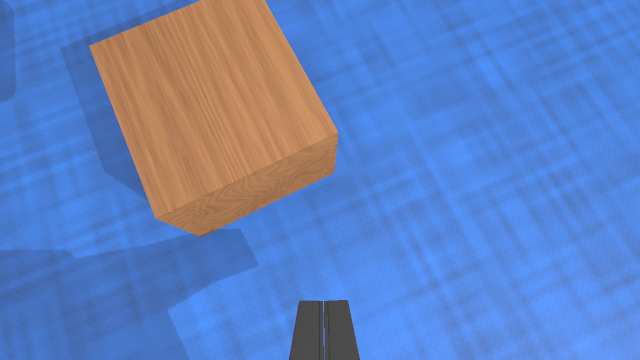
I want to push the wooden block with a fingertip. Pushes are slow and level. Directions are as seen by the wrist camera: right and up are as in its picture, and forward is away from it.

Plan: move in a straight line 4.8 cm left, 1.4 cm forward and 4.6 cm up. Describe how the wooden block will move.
It slides, and turns clockwise by about 30° (seen from above).
